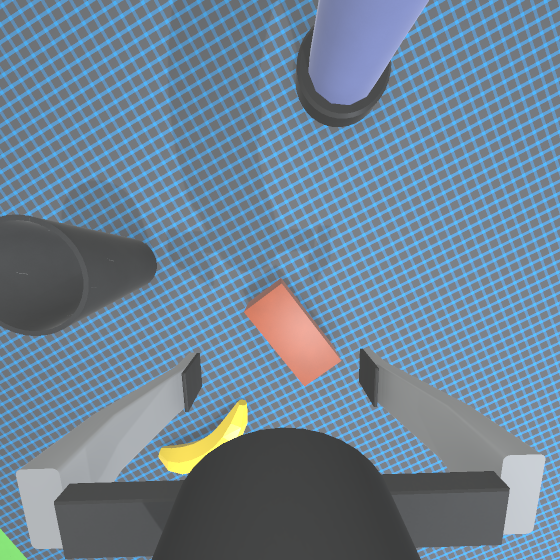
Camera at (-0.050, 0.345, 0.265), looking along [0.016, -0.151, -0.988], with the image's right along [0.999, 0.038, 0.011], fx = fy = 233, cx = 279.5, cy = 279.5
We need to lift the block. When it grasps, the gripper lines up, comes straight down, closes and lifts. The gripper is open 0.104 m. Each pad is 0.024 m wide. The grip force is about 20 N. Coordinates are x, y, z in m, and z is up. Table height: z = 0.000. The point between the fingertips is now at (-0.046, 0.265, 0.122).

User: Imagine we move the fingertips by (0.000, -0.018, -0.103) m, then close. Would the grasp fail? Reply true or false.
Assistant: true

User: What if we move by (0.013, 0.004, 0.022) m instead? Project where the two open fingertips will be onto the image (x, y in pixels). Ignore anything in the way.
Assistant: (212, 384) and (396, 379)

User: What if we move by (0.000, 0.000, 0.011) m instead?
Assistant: (195, 379) and (365, 374)

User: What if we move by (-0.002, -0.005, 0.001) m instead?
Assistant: (197, 377) and (356, 373)

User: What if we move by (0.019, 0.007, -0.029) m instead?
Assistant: (238, 341) and (371, 337)
